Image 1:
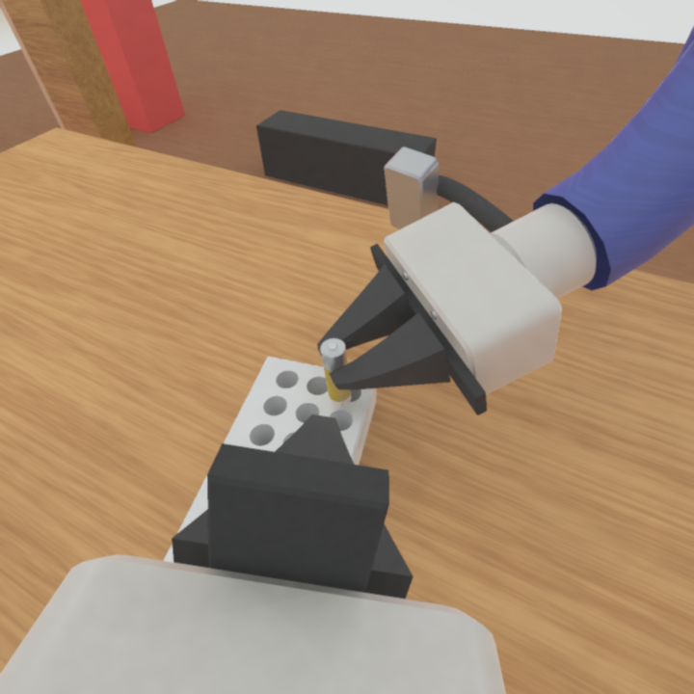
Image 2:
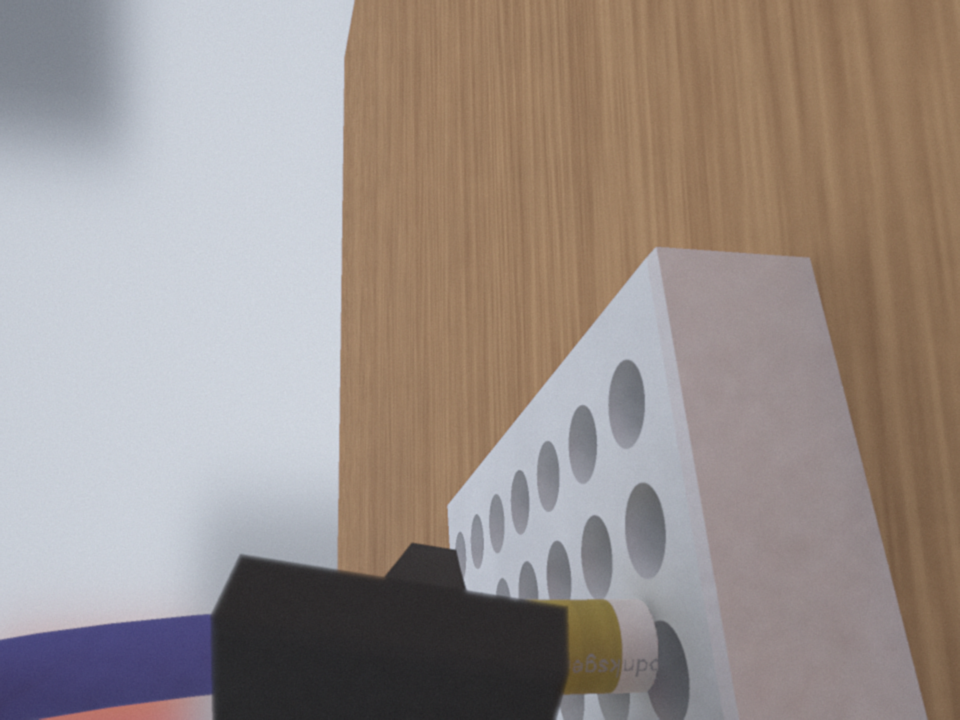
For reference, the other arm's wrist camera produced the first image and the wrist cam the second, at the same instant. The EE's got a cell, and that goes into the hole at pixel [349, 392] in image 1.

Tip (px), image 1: (340, 398)
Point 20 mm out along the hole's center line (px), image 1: (349, 373)
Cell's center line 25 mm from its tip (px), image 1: (336, 374)
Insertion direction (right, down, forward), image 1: [0.03, 0.66, 0.75]
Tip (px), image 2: (641, 645)
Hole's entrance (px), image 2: (665, 673)
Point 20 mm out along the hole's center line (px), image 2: (540, 681)
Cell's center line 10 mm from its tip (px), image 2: (582, 646)
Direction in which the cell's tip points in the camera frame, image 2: [0.97, 0.06, 0.23]
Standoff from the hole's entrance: 0.4 mm
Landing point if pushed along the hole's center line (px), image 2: (643, 645)
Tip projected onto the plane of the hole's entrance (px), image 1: (340, 398)
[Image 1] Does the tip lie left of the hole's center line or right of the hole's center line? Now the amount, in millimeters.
Left, 6.5 mm
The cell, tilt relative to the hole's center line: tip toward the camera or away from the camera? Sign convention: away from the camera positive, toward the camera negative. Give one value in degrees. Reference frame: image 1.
0
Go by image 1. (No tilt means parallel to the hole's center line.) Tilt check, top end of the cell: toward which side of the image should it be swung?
Right
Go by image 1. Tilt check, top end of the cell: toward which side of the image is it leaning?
Left
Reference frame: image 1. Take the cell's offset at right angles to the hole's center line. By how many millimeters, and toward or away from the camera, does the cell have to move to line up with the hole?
4.5 mm away from the camera.
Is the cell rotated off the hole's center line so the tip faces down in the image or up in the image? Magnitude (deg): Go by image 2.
Down, 2°
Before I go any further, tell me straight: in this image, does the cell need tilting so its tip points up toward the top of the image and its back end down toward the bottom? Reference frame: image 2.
Yes
